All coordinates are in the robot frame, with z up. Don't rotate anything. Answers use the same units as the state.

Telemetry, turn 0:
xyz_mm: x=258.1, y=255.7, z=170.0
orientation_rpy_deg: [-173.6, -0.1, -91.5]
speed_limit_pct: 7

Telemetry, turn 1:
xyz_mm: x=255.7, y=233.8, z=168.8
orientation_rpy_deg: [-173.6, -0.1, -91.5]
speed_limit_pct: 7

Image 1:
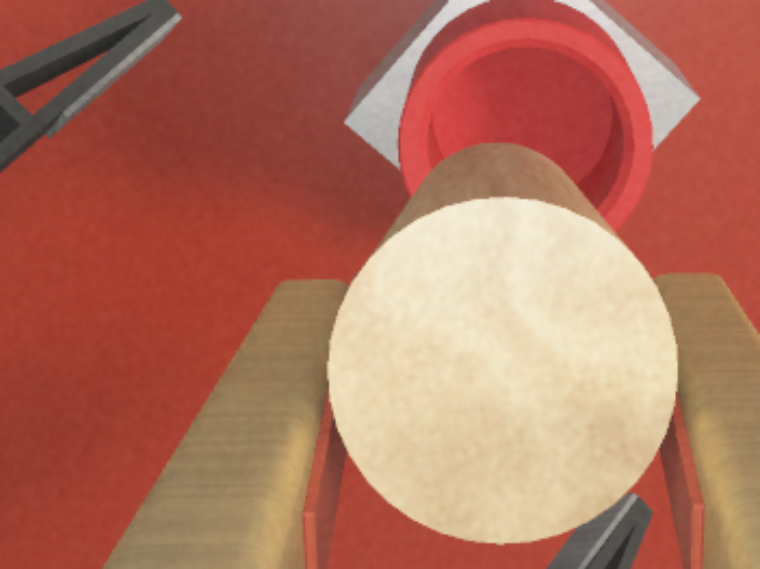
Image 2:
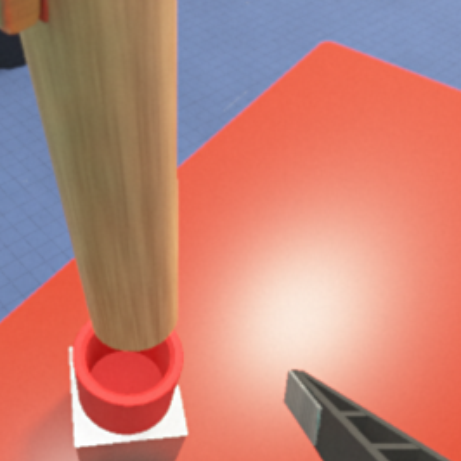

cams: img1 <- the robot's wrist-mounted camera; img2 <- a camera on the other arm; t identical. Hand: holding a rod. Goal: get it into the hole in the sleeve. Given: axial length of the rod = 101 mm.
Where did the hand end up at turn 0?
x=258.1, y=255.7, z=170.0
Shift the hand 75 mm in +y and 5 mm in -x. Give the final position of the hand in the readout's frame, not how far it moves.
x=250.7, y=308.8, z=168.8
